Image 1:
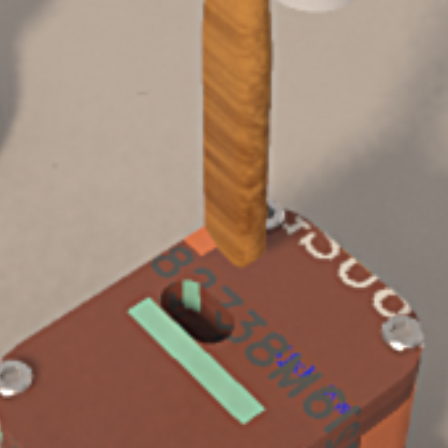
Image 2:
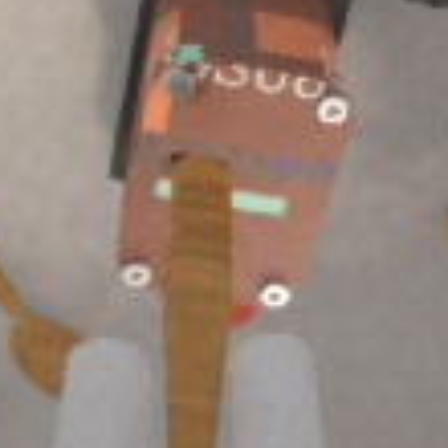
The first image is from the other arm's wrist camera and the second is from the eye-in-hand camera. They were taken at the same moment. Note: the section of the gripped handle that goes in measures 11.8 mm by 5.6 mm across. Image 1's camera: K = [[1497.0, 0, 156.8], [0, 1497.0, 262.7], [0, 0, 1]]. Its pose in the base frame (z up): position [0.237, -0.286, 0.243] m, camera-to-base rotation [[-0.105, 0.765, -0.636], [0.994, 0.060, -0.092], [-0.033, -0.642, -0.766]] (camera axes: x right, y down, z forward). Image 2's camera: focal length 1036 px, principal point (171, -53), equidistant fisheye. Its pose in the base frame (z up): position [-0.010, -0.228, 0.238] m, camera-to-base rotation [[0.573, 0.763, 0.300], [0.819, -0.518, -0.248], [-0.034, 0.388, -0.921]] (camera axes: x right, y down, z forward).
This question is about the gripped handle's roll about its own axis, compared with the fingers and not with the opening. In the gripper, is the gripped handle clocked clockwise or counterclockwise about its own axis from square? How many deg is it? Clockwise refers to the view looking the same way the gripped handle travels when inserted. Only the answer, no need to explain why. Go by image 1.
clockwise, 16°
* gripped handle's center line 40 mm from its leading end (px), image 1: (236, 55)
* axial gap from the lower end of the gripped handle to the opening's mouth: 8.4 mm
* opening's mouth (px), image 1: (197, 311)
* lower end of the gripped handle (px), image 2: (201, 162)
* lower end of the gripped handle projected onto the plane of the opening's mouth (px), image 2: (202, 139)
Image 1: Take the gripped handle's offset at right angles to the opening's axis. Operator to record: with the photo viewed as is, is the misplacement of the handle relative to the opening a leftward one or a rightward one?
Rightward
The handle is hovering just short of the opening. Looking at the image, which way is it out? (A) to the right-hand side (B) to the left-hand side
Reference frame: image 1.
A
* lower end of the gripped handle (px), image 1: (234, 251)
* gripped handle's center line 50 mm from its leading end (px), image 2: (195, 334)
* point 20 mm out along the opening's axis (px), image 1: (195, 227)
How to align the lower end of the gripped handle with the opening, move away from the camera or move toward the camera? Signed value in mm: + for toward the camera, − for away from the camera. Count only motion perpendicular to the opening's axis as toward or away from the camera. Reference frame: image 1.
5.2
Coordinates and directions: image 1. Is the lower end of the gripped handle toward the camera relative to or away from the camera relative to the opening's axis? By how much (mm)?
away, 5.2 mm
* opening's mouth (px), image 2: (195, 169)
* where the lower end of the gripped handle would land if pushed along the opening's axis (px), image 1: (234, 285)
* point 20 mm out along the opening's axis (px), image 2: (194, 228)
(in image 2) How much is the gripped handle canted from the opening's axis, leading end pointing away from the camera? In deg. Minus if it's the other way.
1
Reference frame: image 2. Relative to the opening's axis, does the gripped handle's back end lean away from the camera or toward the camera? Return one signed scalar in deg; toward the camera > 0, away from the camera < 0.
1
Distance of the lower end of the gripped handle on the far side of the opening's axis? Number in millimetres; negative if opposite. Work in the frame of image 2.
-7.7
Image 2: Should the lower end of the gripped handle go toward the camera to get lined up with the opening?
no
